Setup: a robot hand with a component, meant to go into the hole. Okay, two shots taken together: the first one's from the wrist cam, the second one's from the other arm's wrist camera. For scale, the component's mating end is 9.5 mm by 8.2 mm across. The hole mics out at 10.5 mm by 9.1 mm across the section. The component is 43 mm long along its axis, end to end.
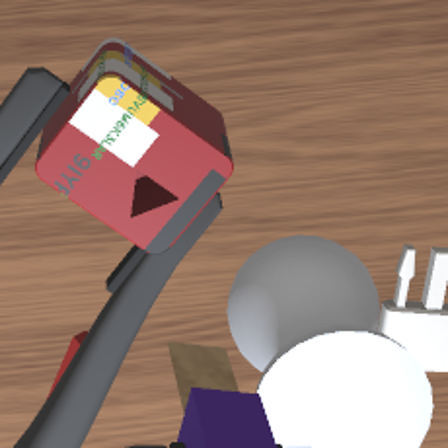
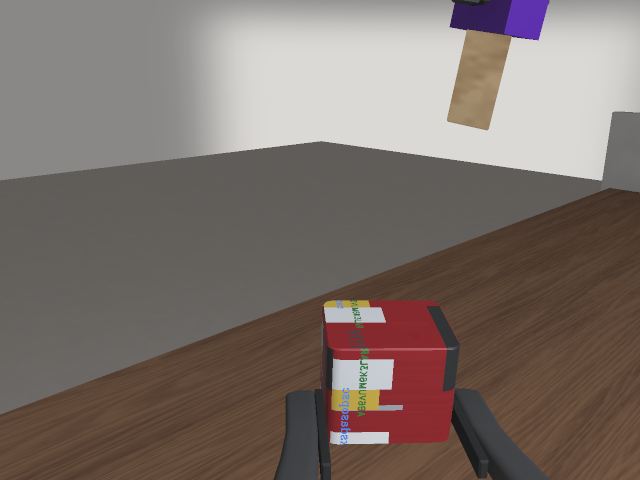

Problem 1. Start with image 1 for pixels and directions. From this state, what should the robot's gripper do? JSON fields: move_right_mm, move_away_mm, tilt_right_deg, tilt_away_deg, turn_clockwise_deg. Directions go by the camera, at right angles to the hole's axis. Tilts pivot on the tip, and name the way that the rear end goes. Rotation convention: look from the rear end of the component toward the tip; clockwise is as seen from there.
{"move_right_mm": -5.7, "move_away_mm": -6.8, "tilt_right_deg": -6, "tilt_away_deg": -5, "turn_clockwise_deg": 26}
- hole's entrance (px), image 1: (149, 195)
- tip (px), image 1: (192, 358)
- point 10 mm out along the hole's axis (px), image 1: (149, 216)
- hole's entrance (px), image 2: (411, 327)
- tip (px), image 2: (470, 125)
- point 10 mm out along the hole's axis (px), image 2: (415, 291)
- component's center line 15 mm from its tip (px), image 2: (487, 54)
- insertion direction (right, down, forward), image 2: [-0.02, 0.94, 0.35]
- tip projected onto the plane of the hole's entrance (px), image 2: (447, 330)
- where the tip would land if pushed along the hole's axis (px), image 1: (180, 225)
